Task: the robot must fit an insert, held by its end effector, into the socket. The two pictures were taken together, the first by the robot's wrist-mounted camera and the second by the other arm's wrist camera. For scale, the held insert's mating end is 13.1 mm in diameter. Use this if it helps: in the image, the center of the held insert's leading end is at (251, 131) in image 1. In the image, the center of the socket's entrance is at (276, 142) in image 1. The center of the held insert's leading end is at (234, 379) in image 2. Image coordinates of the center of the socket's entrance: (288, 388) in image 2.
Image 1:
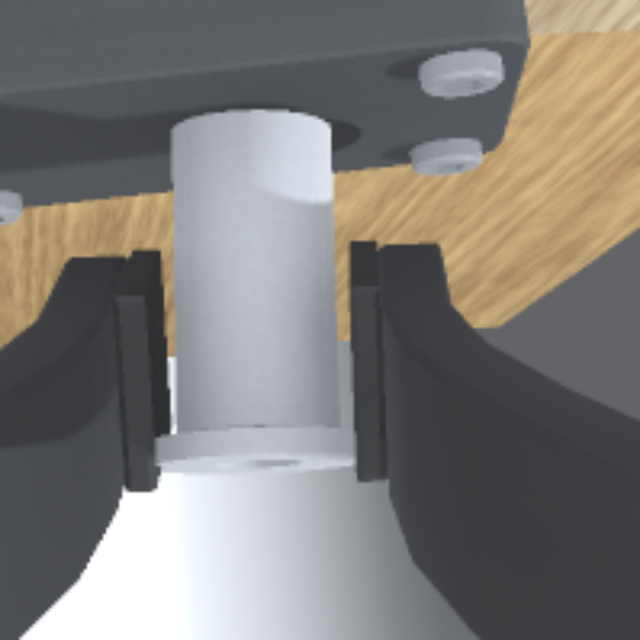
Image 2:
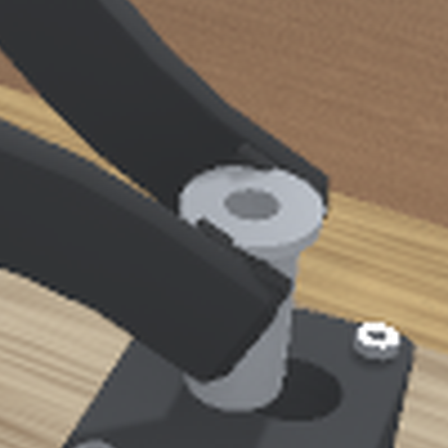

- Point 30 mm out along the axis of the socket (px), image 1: (314, 489)
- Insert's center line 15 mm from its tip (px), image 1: (255, 309)
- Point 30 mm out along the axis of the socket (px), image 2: (320, 188)
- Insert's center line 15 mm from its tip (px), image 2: (243, 288)
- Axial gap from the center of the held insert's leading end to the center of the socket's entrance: 0.7 mm
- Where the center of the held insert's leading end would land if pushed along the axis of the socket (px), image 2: (233, 383)
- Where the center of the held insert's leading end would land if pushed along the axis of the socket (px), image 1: (250, 123)
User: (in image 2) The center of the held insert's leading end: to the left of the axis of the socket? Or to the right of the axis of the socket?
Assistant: Left
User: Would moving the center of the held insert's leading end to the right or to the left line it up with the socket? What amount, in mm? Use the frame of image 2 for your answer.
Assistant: 7.5 mm right
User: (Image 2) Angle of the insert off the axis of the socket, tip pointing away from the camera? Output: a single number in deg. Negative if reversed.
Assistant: 4
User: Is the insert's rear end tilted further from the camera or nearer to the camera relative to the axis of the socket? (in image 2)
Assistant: Nearer
